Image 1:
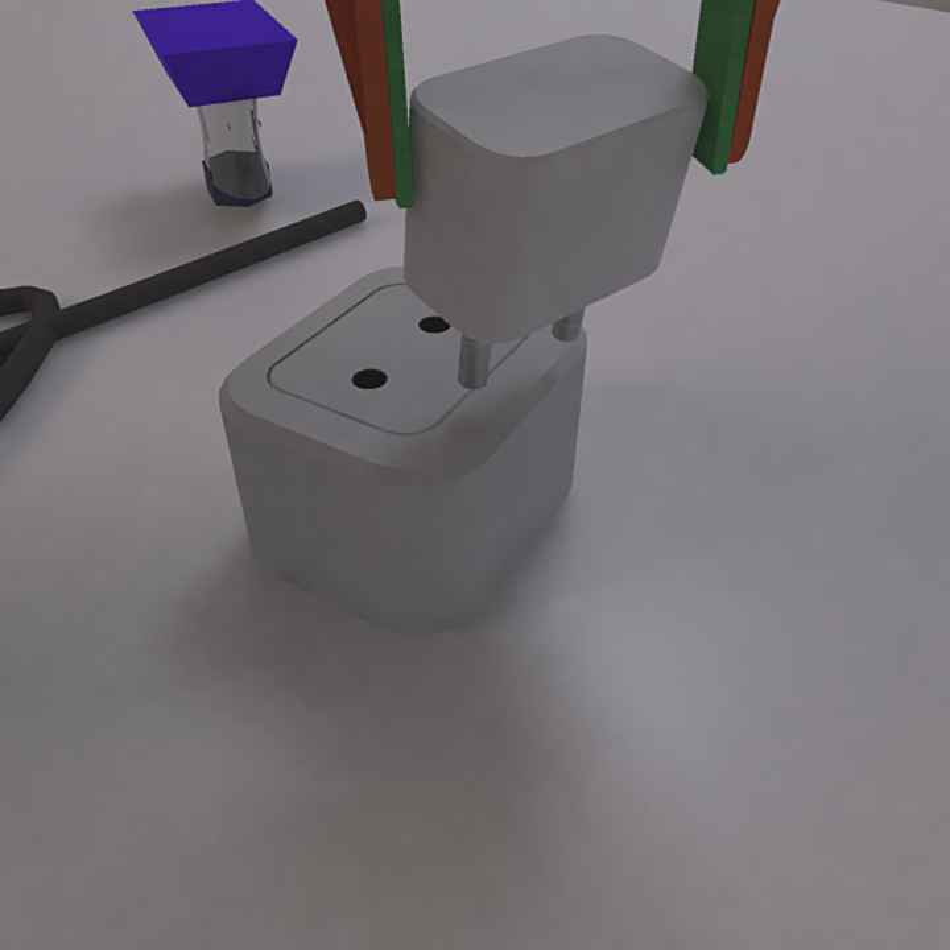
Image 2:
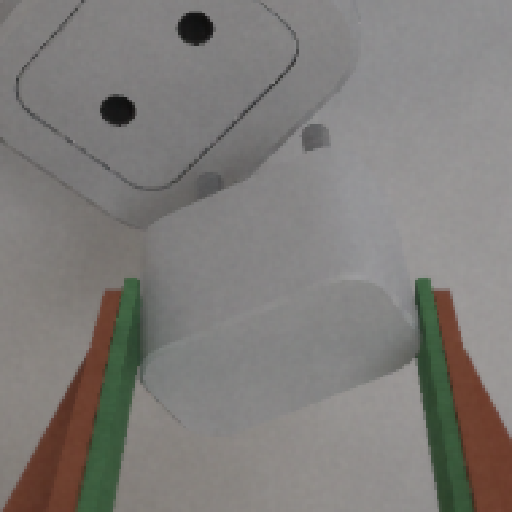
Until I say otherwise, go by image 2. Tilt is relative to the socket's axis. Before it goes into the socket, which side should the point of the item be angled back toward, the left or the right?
It should be angled back toward the right.
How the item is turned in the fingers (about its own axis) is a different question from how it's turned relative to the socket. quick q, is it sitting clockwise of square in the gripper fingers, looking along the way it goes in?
no
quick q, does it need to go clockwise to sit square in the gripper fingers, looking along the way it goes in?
yes
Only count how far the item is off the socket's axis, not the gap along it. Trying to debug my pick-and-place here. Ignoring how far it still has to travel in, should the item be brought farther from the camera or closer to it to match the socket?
Closer
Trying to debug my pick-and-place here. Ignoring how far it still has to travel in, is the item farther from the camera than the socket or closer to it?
Farther
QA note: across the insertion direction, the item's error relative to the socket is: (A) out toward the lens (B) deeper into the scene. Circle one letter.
B
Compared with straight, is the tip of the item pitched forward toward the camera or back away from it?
The tip is pitched forward toward the camera.
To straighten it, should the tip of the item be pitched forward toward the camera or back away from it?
The tip should be pitched back away from the camera.
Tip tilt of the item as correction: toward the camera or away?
As correction, the tip should be tilted 8° away from the camera.
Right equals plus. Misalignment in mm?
17.2 mm
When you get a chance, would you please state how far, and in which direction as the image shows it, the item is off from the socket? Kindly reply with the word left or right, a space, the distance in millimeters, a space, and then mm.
right 17.2 mm
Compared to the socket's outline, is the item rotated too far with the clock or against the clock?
with
